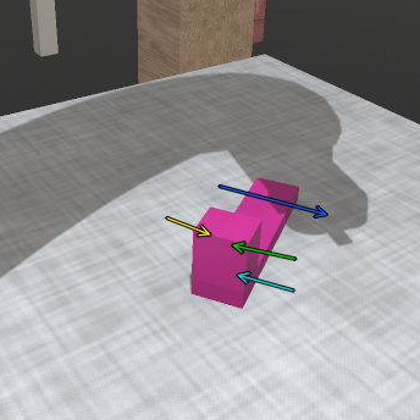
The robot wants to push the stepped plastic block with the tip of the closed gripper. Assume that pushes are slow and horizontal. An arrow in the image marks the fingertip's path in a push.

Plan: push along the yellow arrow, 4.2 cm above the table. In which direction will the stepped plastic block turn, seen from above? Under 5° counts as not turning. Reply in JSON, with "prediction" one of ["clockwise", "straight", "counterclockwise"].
{"prediction": "counterclockwise"}

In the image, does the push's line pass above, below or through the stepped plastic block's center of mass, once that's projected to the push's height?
Below it

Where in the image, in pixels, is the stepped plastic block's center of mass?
(242, 239)

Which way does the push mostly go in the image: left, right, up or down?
right

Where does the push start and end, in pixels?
From (167, 218) to (209, 234)
